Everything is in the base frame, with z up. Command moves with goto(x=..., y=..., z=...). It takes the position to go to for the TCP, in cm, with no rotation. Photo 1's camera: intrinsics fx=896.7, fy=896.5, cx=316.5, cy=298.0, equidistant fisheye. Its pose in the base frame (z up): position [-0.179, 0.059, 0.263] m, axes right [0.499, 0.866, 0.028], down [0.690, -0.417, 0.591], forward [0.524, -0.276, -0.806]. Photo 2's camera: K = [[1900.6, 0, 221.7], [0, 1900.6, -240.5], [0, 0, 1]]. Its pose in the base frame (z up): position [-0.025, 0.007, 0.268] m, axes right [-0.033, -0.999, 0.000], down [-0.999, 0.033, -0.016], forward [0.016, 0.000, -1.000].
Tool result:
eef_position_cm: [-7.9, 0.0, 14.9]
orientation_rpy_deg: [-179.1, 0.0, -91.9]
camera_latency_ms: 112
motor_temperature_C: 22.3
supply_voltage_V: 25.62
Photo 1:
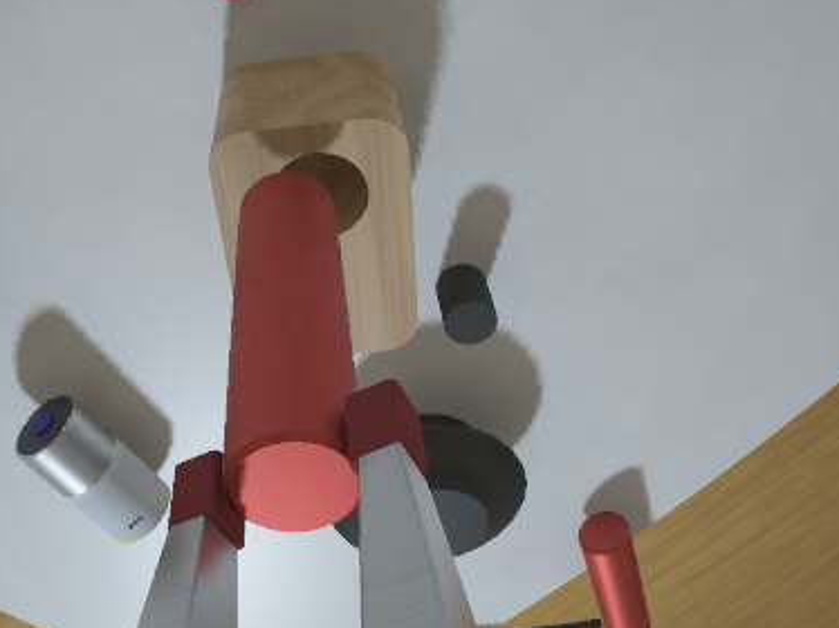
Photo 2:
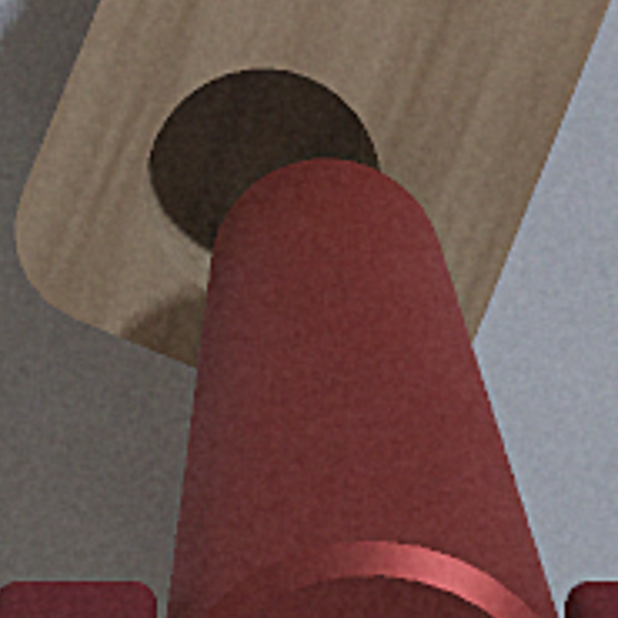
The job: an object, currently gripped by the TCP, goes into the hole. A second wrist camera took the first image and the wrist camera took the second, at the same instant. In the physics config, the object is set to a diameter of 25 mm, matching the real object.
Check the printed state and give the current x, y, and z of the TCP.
[-7.9, 0.0, 14.9]

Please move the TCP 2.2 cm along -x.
goto(x=-10.1, y=0.0, z=14.9)
